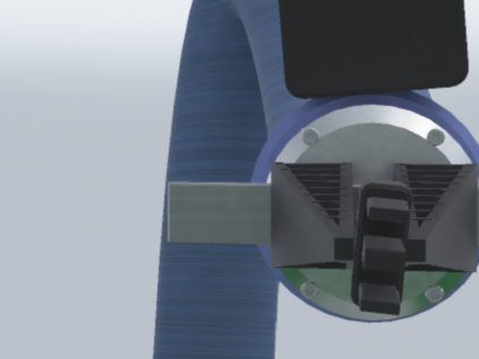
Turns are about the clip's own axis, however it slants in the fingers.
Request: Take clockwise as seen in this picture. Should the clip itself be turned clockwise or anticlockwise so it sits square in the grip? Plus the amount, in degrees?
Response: Anticlockwise, 4.9°
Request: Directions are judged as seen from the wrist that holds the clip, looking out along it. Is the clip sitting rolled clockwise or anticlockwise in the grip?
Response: Anticlockwise
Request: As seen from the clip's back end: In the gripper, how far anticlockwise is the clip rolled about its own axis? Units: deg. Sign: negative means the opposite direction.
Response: 4.9
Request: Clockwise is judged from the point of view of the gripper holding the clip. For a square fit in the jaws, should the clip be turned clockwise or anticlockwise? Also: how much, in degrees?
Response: Clockwise, 4.9°
